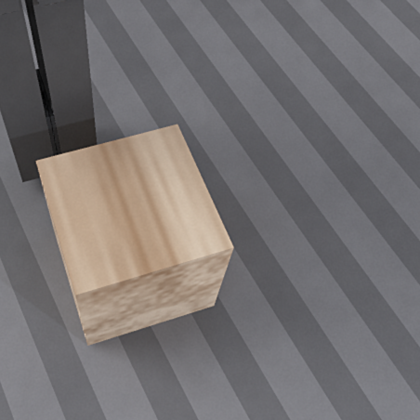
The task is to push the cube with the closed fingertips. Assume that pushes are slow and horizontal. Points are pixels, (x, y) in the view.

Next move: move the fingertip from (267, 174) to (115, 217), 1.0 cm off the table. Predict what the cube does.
It slides, and turns counterclockwise by about 25° (seen from above).
